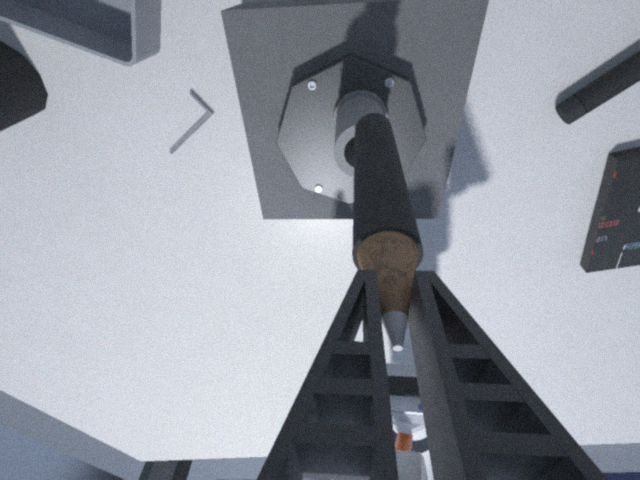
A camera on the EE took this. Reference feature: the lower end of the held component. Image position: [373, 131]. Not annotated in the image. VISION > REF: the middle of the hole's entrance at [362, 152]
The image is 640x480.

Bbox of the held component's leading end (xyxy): [356, 114, 389, 146]
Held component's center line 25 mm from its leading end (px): [375, 151]
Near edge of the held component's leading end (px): [371, 114]
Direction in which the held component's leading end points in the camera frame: [0.09, -0.60, 0.79]
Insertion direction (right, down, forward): [0.06, -0.65, 0.76]
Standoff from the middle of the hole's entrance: 1.9 mm
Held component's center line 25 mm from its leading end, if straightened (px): [376, 154]
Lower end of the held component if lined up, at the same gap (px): [362, 154]
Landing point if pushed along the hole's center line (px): [372, 129]
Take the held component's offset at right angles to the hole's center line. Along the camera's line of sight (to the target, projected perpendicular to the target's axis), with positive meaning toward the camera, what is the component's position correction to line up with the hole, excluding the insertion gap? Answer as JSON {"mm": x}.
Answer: {"mm": -10.9}
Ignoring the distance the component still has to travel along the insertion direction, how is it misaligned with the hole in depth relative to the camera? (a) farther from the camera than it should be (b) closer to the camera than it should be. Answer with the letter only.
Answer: b
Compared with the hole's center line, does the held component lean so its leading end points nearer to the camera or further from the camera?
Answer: Further
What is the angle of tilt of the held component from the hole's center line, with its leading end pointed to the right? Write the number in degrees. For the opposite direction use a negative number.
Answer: +1.1
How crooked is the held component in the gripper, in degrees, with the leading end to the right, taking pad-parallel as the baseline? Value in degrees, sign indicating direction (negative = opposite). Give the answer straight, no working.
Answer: +1.6
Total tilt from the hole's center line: 3.4 degrees
